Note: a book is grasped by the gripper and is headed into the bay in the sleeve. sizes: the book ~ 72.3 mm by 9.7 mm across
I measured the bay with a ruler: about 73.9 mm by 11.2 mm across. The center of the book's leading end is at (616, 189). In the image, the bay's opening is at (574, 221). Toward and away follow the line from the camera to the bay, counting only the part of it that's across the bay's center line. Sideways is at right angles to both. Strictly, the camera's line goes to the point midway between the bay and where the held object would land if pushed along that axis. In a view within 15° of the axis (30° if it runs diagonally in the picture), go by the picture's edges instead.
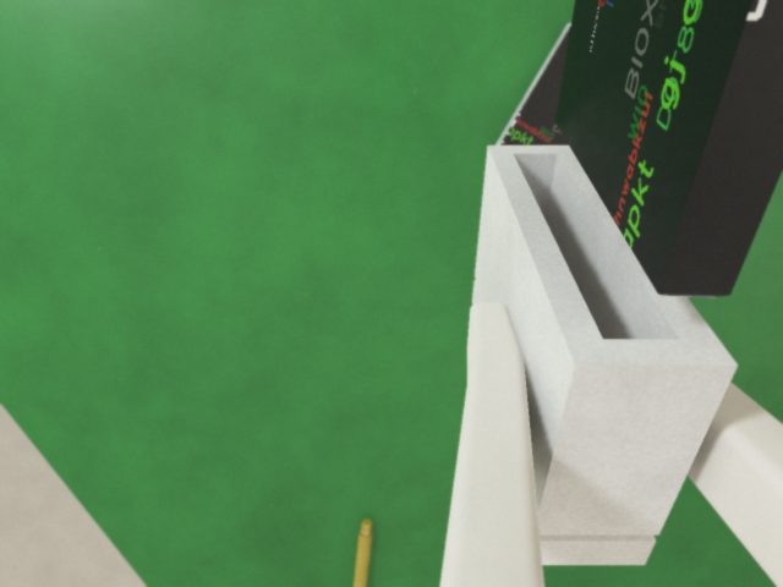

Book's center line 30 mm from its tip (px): (659, 14)
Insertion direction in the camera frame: [0.00, 0.82, 0.57]
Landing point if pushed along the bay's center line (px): (607, 226)
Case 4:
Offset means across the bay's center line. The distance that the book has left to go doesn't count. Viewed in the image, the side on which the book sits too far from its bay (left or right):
Right
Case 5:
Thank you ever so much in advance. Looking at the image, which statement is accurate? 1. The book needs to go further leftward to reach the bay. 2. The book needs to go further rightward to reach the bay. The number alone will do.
1
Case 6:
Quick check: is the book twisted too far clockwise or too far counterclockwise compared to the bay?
clockwise
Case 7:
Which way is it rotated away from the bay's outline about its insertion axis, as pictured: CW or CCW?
CW
